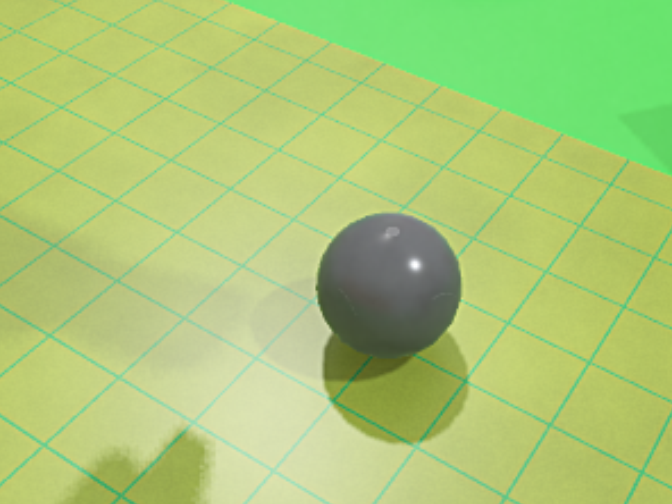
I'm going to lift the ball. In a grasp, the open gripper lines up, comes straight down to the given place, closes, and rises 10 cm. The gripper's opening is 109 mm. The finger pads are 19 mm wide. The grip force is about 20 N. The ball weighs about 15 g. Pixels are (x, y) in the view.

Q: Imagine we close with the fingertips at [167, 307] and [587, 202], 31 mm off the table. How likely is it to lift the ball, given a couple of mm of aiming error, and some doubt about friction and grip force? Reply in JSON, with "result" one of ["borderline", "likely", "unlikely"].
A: {"result": "unlikely"}
